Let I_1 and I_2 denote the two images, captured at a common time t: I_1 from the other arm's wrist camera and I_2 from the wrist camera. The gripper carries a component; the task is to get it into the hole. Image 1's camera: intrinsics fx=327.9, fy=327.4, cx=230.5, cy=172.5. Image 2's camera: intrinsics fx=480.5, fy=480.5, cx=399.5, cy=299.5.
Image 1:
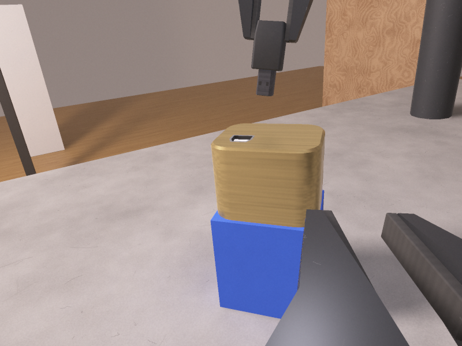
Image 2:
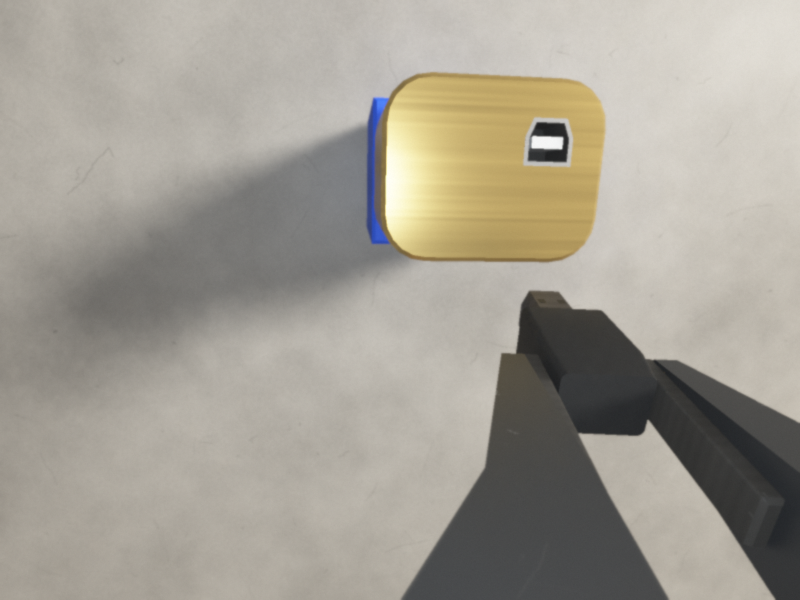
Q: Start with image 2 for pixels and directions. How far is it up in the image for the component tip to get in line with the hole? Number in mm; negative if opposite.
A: 31.8
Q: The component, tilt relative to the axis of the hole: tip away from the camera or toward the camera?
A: away
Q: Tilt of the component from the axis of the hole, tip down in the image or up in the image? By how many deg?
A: 9.1° up
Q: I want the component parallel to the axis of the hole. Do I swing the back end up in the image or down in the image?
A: up
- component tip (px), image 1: (264, 95)
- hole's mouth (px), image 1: (241, 138)
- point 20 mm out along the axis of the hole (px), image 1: (238, 91)
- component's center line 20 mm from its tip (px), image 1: (268, 52)
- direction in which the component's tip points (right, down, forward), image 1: [-0.09, 0.95, 0.31]
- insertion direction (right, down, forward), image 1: [0.07, 0.91, 0.40]
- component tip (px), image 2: (541, 308)
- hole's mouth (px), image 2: (548, 142)
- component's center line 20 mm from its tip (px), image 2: (572, 357)
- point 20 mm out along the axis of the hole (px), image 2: (597, 132)
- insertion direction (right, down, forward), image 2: [-0.09, -0.23, 0.97]
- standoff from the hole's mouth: 12.1 mm
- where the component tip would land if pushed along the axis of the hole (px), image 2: (520, 294)
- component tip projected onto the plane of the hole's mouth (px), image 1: (264, 119)
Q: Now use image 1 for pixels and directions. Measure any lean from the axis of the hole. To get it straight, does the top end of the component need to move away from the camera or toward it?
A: Toward
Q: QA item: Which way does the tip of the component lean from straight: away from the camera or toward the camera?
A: The tip leans 6.1° toward the camera.
